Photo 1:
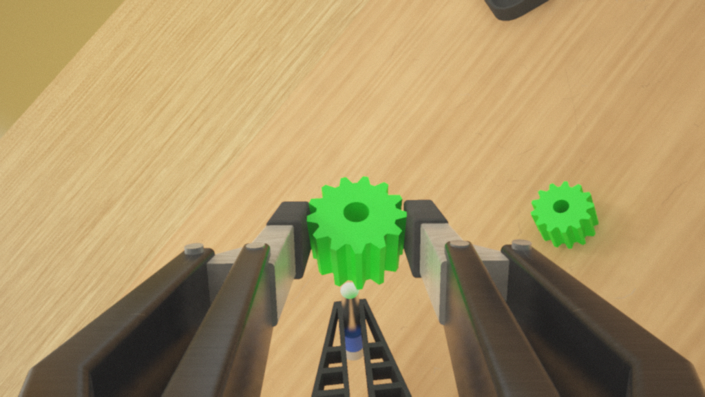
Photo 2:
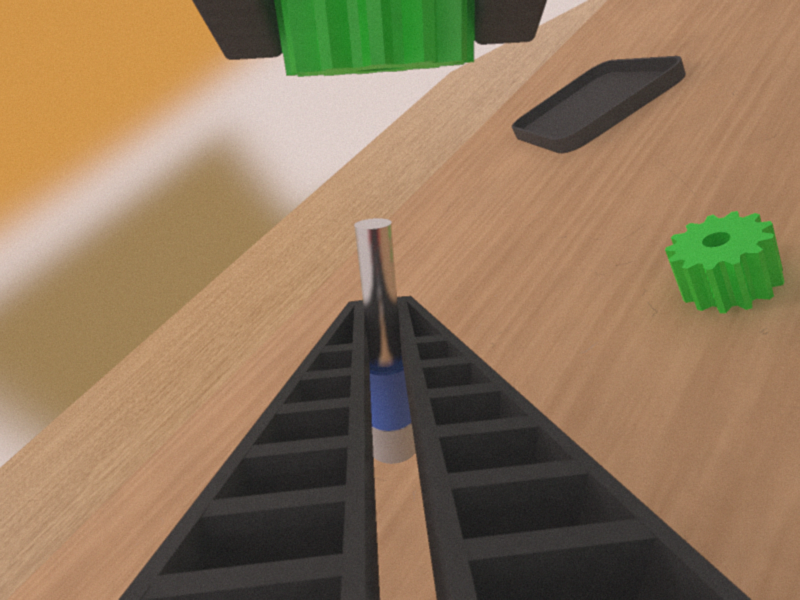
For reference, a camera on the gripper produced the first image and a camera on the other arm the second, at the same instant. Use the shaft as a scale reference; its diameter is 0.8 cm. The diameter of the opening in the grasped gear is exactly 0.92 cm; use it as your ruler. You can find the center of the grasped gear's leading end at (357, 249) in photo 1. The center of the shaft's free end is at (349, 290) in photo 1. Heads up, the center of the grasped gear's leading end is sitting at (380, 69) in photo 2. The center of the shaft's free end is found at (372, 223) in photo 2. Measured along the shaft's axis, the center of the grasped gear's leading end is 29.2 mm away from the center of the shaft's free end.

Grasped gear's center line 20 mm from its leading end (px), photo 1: (356, 217)
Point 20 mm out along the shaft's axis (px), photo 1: (348, 265)
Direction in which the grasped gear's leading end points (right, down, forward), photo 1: [0.03, 0.65, 0.76]
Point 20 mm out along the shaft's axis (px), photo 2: (363, 123)
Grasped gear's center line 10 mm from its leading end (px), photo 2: (375, 6)
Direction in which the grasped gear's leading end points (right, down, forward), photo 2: [0.07, 0.90, 0.43]
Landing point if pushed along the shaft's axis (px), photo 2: (391, 221)
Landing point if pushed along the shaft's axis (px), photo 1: (358, 288)
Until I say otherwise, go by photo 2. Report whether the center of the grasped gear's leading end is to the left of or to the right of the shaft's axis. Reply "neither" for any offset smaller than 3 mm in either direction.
Right
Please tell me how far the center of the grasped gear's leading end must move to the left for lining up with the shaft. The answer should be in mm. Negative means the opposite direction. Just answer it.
4
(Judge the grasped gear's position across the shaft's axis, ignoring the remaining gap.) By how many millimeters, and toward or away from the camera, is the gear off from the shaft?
1 mm away from the camera.
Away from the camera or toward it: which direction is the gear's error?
Away from the camera.
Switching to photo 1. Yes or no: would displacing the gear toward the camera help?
Yes
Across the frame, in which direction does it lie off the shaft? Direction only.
right
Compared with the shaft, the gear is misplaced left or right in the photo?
Right
